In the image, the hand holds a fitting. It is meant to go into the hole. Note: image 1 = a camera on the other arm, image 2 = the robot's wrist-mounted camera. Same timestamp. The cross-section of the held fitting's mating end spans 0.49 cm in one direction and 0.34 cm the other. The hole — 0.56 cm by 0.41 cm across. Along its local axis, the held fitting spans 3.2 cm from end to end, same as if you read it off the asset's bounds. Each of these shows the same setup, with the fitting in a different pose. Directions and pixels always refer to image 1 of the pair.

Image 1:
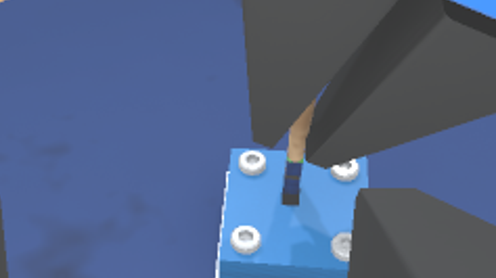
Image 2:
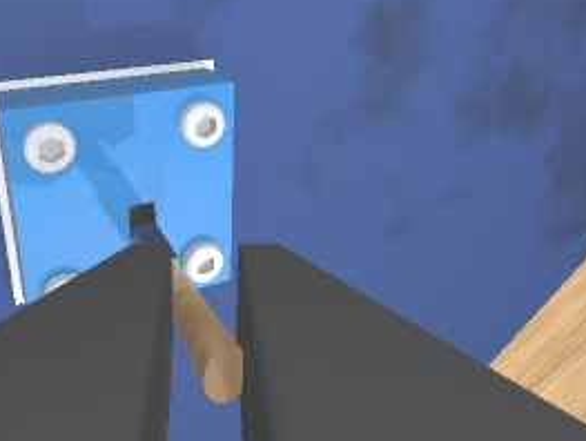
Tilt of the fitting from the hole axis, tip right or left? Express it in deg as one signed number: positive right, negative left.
-3.6
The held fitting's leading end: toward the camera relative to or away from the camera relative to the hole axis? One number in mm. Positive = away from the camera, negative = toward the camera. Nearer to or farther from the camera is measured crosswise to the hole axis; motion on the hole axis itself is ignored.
2.9
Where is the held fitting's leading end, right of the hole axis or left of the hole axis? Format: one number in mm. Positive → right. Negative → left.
-0.2

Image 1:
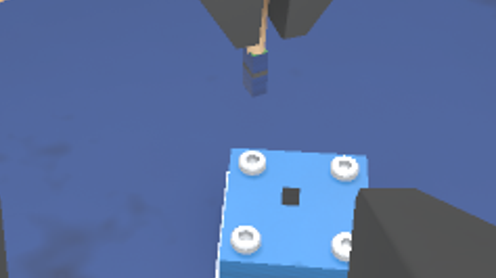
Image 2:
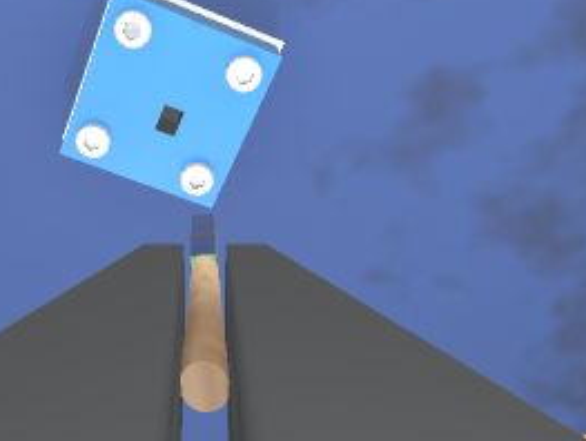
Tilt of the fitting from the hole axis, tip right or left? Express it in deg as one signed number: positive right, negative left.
0.0
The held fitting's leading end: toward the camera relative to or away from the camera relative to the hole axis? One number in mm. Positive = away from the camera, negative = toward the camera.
3.8
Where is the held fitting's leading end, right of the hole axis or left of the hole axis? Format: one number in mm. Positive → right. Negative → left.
-8.9

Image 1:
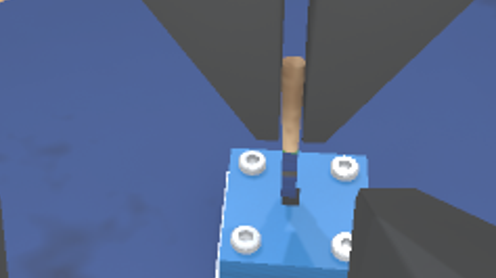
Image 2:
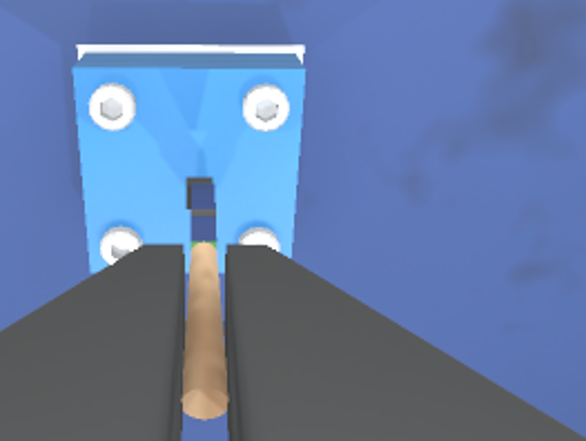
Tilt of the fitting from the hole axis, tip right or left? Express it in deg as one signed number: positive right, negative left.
0.9
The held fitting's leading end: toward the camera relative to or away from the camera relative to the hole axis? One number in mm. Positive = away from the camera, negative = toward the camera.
-1.2
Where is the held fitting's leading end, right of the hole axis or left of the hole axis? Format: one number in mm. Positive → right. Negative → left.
-0.6

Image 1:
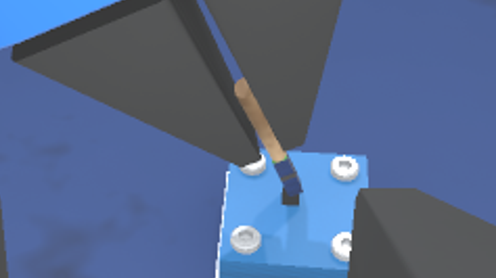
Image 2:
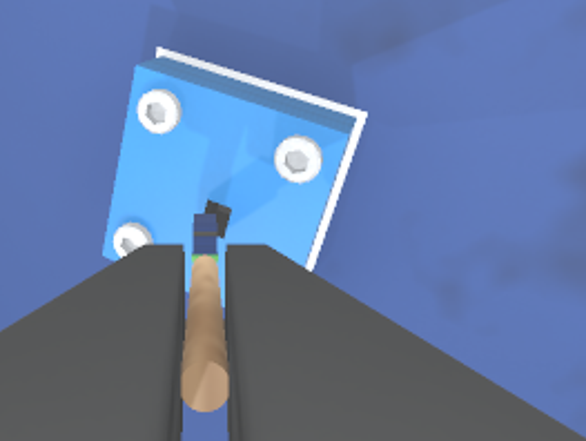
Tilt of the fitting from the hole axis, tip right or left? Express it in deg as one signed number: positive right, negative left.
21.0
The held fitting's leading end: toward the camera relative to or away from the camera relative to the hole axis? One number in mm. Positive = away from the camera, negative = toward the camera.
0.8
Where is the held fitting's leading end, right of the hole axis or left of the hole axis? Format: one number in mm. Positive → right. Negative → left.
0.8
